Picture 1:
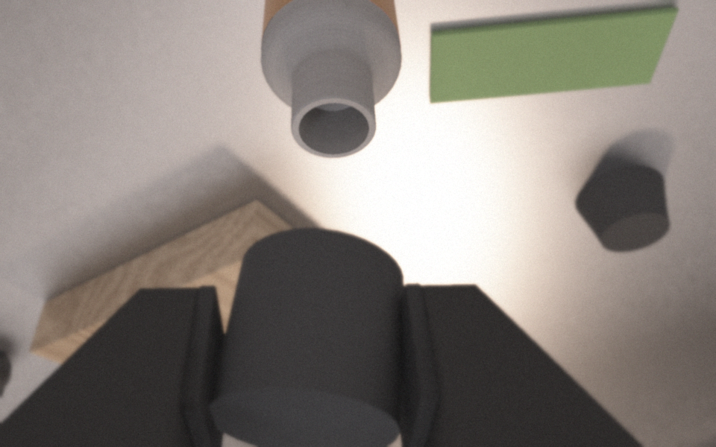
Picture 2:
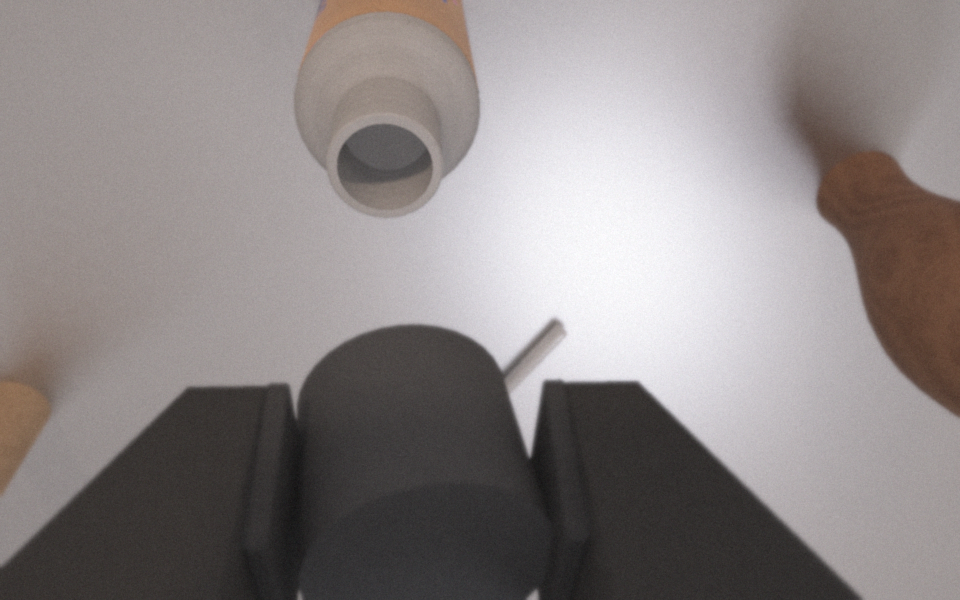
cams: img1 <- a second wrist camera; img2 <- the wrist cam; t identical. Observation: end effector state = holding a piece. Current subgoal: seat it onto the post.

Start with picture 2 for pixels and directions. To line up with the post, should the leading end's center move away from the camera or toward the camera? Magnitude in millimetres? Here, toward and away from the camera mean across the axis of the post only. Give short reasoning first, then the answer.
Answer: Picture 2: leading end at [403, 404], post at [385, 168]
Picture 1: leading end at [323, 275], post at [333, 129]
Let g be the gap along the axis, d the offset away from picture 2's camera, and s the offset to the right in picture 2
s ≈ 2.8 mm
In picture 2 it looks 23.1 mm out along the axis: 0.45 g + 0.89 d - 0.03 s = 23.1
In picture 1 it looks 18.4 mm out along the axis: 0.69 g - 0.72 d - 0.07 s = 18.4
Solving: g = 35.4 mm, d = 8.1 mm
Final answer: toward, 8.1 mm

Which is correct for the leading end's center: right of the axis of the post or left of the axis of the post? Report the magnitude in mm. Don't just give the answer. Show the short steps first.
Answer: Leading end at [403, 404], post at [385, 168]
Gap along the axis ≈ 35.3 mm
Pushed straight on, it lands at [404, 223]
Its miss has a component of 21.0 px right
Scale that way ≈ 7.61 px/mm
Offset = 21.0 / 7.61 = 2.8 mm
Final answer: right, 2.8 mm

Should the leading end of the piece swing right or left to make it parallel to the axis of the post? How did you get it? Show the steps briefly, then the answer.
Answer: Leading end at [403, 404]
10 mm back along its center line: [415, 481]
If it were straight, that would be at [402, 482]
The difference has a component of 13.5 px right
At about 11.18 px/mm, that's 13.5 / 11.18 = 1.2 mm
Its rear end leans asin(1.2 / 10) = 7° that way, so its leading end points left
Final answer: right
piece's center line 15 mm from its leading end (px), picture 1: [308, 387]
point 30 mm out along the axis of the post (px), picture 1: [338, 274]
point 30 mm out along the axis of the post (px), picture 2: [377, 307]
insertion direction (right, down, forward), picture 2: [-0.07, -0.59, 0.80]
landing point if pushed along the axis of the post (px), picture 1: [320, 93]
